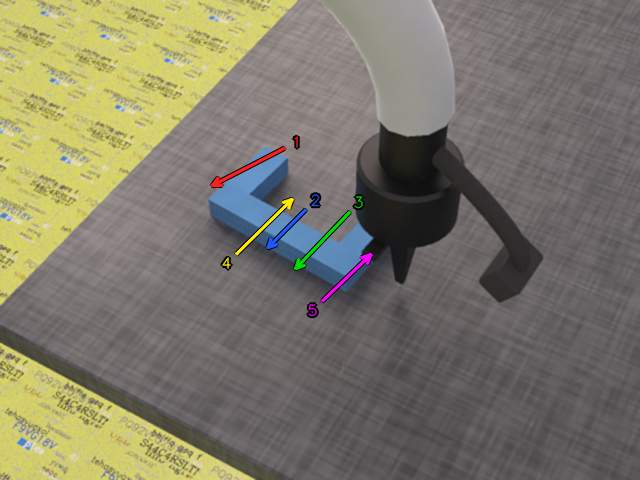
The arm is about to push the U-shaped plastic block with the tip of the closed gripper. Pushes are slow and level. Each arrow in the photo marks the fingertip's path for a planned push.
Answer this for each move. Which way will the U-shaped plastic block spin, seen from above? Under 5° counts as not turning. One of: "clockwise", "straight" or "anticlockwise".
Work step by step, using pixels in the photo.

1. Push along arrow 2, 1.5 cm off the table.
Center of mass: [296, 222]
Path: [305, 210] to [268, 247]
The line of the push goes through the center of mass.
That leaves almost no lever to turn it.
Answer: straight
